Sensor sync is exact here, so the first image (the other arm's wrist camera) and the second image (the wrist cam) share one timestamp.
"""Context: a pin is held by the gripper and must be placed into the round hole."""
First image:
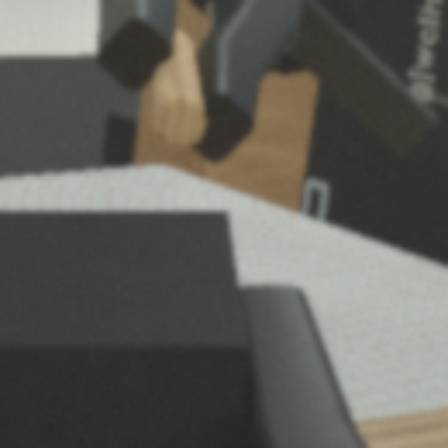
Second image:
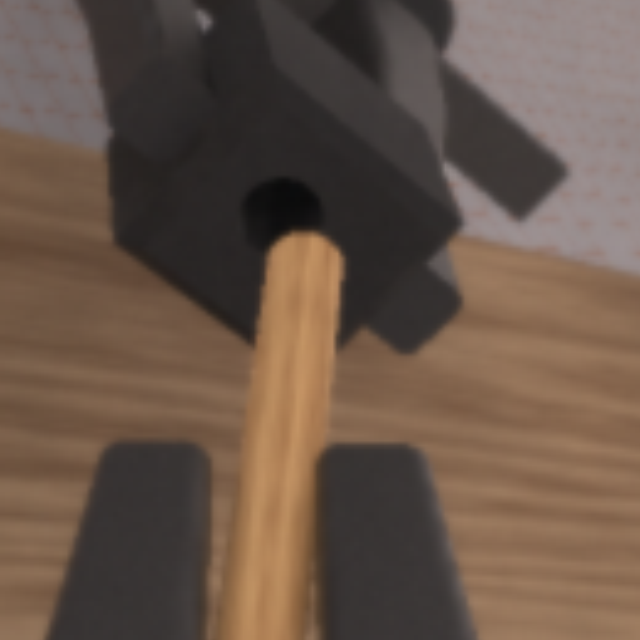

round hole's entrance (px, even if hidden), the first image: (128, 288)
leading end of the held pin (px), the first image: (179, 124)
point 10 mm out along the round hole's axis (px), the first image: (126, 242)
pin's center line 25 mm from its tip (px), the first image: (176, 86)
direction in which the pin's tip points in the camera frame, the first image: [-0.03, 0.35, -0.94]
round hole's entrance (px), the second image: (280, 217)
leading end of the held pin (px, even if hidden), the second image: (305, 259)
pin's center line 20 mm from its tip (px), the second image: (287, 411)
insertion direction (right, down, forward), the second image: [-0.08, -0.54, 0.84]
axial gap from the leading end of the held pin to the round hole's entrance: 27.5 mm
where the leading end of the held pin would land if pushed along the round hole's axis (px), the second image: (273, 130)
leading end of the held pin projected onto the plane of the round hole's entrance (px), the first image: (190, 237)
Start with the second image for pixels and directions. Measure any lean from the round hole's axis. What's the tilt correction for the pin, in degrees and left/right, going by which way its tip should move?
12° left
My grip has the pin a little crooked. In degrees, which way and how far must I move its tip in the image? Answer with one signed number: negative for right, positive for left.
12°
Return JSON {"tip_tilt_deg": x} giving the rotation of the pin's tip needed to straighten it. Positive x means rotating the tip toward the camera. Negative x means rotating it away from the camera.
{"tip_tilt_deg": -6}
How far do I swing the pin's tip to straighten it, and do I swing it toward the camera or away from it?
6°, away from the camera
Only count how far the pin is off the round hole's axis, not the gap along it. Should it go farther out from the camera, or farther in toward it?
Farther out from the camera, 8.8 mm.
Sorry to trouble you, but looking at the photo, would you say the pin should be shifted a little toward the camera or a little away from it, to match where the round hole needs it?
away
